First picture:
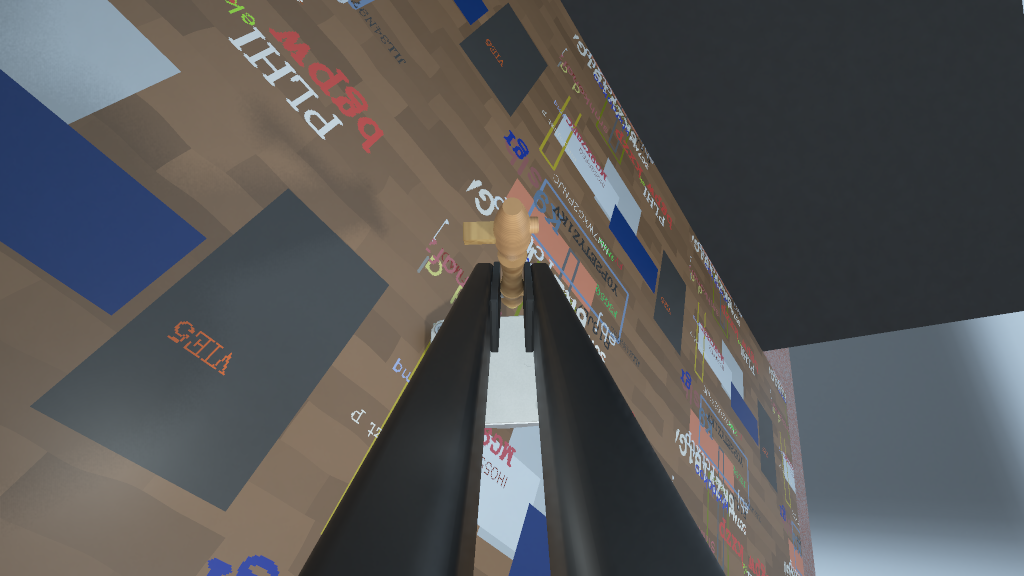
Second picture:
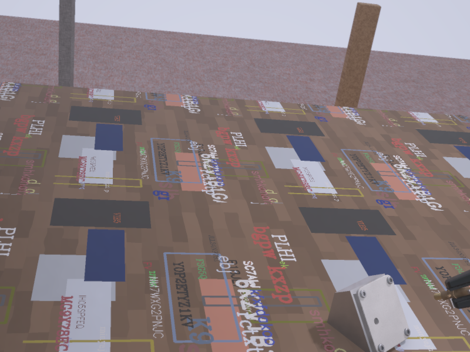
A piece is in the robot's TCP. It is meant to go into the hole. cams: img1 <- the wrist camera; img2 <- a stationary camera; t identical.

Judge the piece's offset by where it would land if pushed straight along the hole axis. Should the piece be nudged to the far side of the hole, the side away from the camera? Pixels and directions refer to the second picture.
Yes
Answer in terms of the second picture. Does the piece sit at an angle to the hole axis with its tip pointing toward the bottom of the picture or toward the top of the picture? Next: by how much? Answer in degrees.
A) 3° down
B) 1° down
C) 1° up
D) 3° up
A
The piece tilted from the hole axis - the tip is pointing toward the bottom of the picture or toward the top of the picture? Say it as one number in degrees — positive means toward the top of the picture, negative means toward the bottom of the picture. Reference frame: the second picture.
-3
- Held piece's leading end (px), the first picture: (512, 301)
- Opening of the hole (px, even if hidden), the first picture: (487, 340)
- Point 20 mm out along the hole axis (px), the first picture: (482, 329)
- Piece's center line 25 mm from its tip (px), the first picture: (512, 279)
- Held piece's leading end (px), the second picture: (435, 296)
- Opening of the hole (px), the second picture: (376, 321)
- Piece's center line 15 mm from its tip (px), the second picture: (452, 293)
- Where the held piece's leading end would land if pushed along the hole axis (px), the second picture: (372, 303)
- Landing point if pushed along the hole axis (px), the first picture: (518, 344)
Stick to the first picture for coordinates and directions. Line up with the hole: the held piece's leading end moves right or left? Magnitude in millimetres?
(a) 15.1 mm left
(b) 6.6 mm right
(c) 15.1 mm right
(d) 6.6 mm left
a
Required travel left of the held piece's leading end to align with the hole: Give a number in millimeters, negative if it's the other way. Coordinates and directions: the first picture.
15.1
